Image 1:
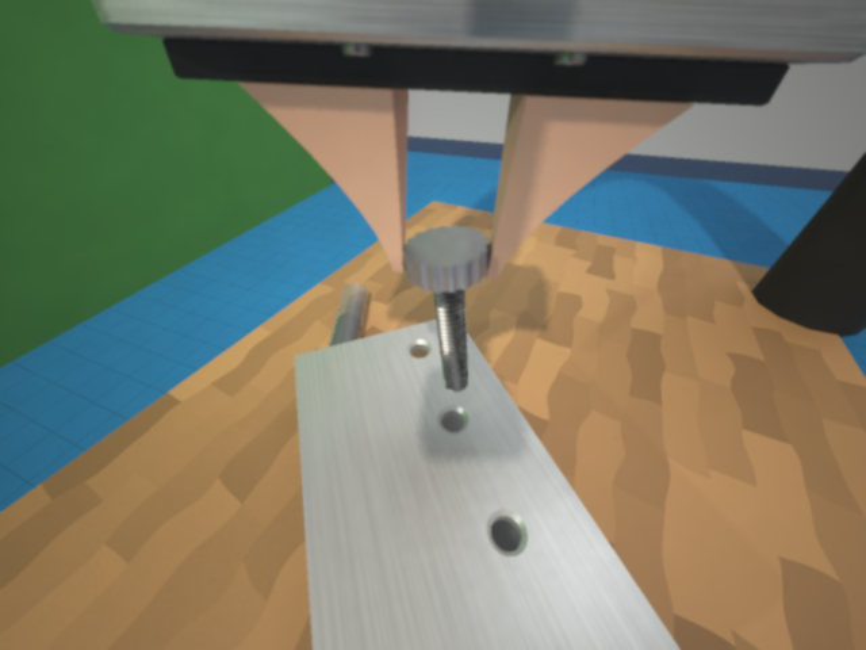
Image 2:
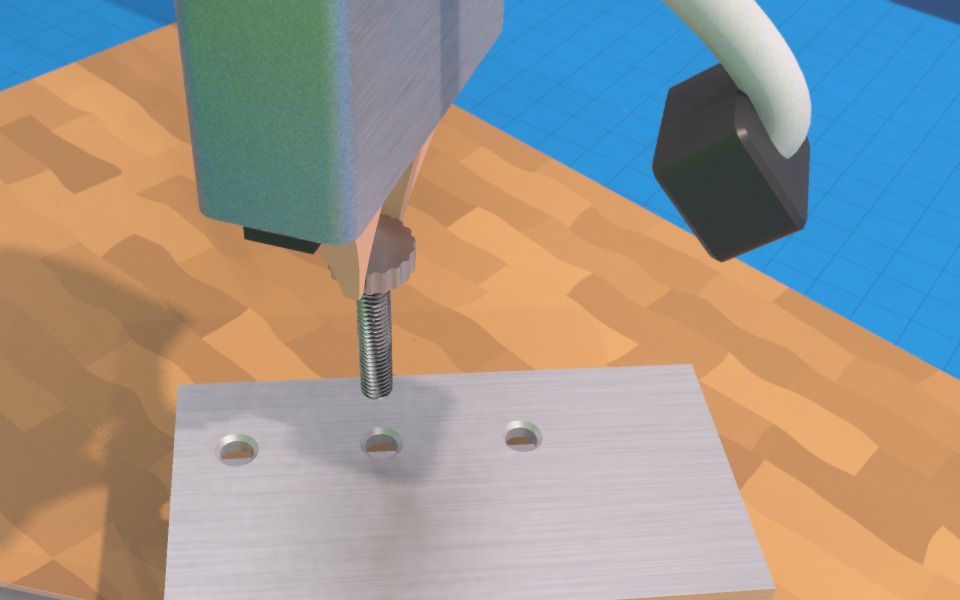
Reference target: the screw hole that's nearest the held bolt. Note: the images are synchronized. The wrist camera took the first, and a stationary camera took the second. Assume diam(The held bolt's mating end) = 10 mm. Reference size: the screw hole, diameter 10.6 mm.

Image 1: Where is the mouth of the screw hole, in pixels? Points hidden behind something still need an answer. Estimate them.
[453, 419]
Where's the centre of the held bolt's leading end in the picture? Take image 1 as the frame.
[456, 382]
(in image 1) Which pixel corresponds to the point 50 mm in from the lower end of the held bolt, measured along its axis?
[448, 278]
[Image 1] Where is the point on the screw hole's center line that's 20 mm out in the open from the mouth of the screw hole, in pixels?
[455, 392]
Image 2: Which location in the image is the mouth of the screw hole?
[381, 442]
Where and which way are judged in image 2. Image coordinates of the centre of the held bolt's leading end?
[376, 388]
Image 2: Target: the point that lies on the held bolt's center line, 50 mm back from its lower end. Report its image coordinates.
[372, 272]
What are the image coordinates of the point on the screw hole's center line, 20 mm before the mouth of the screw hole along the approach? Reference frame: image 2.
[383, 398]
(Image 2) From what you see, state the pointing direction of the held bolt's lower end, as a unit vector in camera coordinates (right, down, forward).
[-0.03, 0.69, 0.72]
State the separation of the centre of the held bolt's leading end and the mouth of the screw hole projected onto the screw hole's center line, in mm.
23.5 mm
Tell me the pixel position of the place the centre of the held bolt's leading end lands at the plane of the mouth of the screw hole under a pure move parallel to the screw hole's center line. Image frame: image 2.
[375, 440]
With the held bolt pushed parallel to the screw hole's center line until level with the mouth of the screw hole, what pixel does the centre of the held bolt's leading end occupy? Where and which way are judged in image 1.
[453, 414]
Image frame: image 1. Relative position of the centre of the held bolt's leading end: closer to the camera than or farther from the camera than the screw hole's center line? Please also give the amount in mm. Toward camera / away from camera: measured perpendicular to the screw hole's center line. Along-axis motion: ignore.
Farther, 2.1 mm
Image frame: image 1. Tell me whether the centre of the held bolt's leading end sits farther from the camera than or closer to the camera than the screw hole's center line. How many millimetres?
Farther, 2.1 mm
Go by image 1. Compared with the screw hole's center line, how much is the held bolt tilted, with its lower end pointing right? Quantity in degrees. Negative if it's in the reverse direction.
+6
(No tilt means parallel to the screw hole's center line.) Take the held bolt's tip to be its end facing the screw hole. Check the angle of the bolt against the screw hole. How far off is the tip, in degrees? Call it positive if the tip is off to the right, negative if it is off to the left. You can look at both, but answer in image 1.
+6°
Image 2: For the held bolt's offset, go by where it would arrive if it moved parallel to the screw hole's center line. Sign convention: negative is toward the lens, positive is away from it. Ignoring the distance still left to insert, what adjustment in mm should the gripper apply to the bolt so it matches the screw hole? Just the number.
-0.8
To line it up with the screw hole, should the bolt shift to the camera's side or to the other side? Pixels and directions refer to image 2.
the camera's side
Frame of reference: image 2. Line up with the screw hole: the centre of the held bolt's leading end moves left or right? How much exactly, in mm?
Right, 2.0 mm
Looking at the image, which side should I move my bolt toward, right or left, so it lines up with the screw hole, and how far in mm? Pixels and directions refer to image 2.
Right, 2.0 mm
